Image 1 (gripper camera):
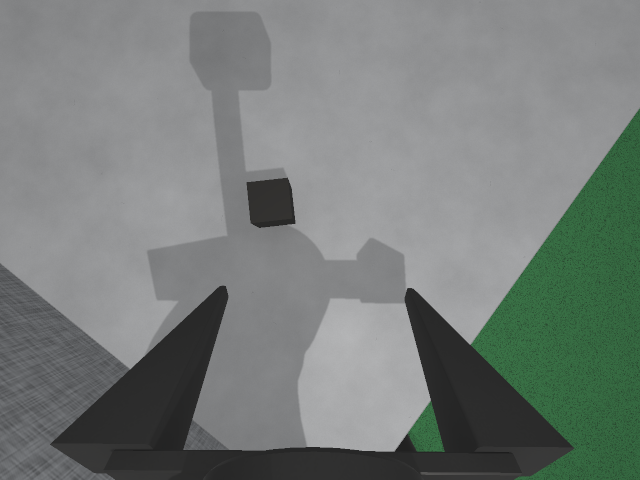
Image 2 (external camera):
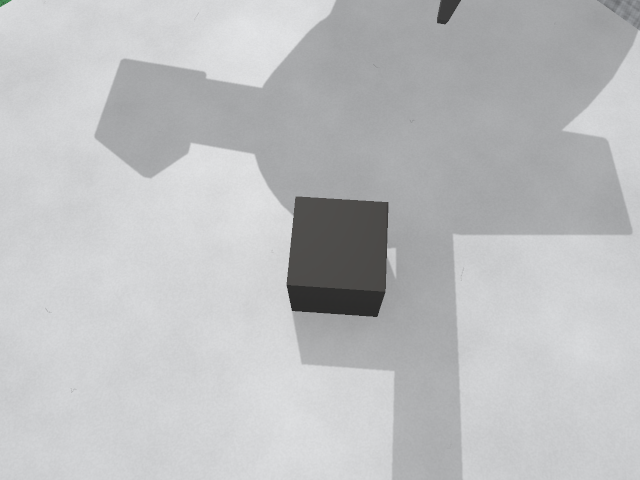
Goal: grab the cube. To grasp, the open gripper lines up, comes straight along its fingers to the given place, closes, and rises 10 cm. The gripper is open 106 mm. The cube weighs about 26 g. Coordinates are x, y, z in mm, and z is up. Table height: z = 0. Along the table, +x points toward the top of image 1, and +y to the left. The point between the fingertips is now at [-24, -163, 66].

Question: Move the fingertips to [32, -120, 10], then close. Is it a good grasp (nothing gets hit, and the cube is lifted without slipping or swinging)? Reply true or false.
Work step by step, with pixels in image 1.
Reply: Open fingertips: [197, 212] and [329, 214]
Their height above the table: 10 mm
Way in: clear.
The fingers overlap it by 22 mm from their tips.
Width at the pads: 30 mm
Once gripped, the pads press on it head-on.
Weight: about 26 g
Center of mass: [272, 204]
The pads can hold that.
Answer: true
